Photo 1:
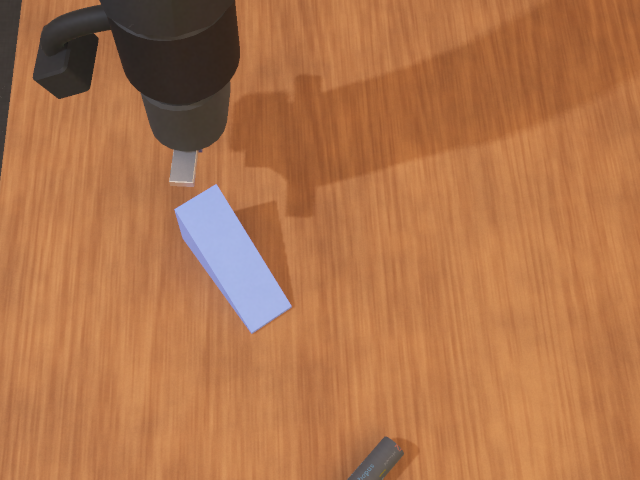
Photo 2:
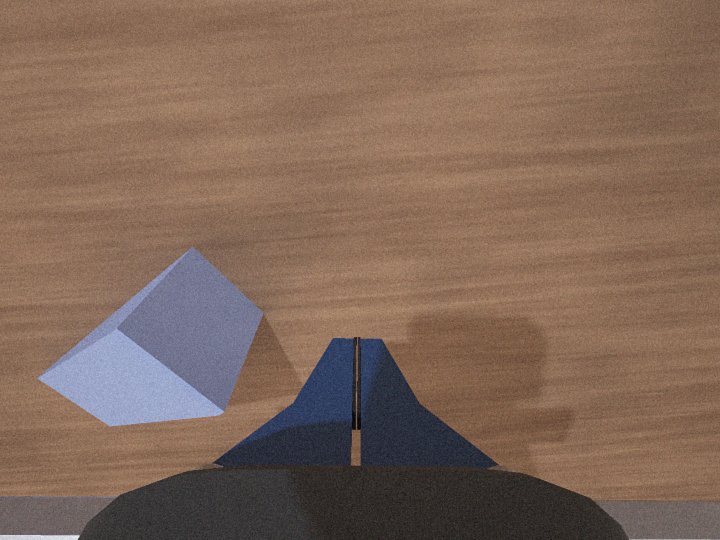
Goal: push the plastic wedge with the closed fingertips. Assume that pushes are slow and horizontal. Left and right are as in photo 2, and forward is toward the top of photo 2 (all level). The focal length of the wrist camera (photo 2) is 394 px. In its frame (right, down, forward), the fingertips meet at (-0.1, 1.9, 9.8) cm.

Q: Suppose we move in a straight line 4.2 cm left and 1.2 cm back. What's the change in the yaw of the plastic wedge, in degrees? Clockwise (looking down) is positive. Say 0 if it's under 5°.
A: 0
